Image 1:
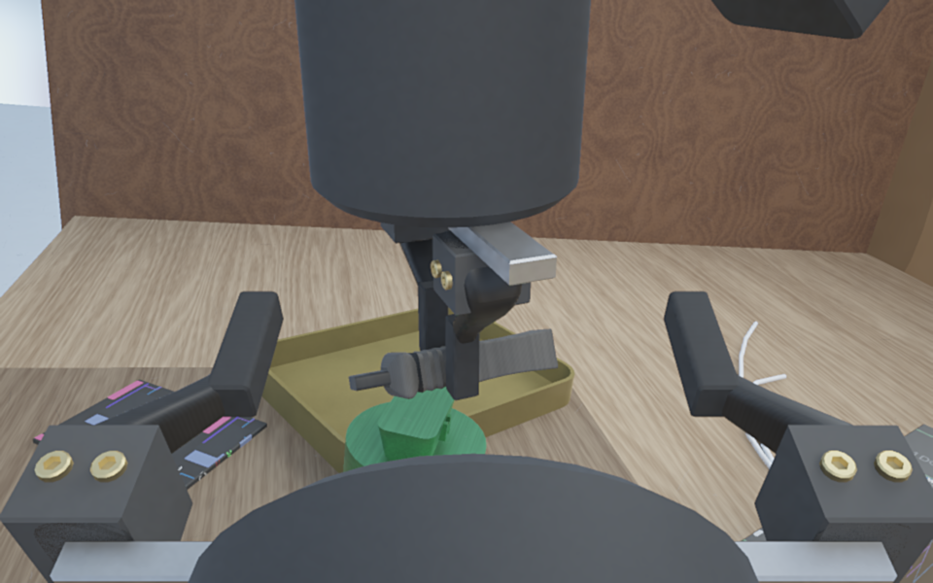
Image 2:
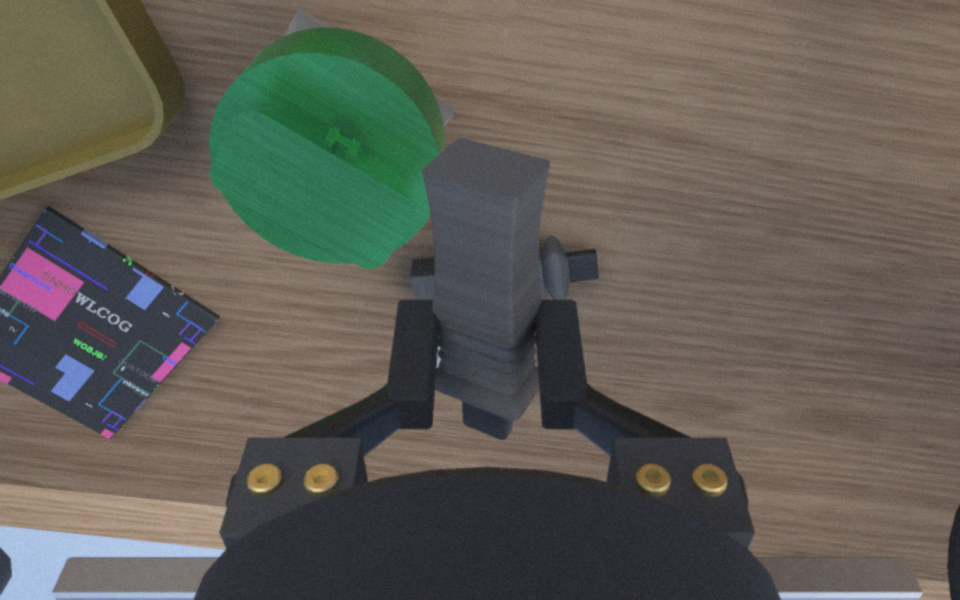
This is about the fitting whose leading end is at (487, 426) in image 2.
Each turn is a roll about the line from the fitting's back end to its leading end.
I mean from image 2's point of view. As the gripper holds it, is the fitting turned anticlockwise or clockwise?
clockwise

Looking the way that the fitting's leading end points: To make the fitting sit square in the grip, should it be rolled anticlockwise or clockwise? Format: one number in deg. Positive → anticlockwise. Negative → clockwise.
28.1
